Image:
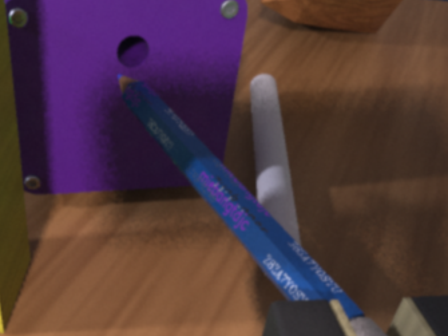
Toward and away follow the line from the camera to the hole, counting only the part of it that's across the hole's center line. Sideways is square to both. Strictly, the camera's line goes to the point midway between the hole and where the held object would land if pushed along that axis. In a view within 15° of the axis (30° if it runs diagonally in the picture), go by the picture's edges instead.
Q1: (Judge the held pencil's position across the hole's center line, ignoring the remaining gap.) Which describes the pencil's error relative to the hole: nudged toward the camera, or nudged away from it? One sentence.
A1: It's nudged away from the camera.

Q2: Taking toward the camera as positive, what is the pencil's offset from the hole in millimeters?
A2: -2.1 mm

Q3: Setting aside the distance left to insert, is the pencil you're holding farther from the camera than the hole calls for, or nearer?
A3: Farther

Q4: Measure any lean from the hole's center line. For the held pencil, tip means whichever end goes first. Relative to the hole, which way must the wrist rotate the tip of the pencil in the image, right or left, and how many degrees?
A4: Right, 11.8 degrees

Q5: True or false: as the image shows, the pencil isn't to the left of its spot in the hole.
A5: False

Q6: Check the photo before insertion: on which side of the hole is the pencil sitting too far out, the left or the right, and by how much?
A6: The left, 5.7 mm

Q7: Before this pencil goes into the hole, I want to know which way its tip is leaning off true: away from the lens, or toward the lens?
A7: Toward the lens
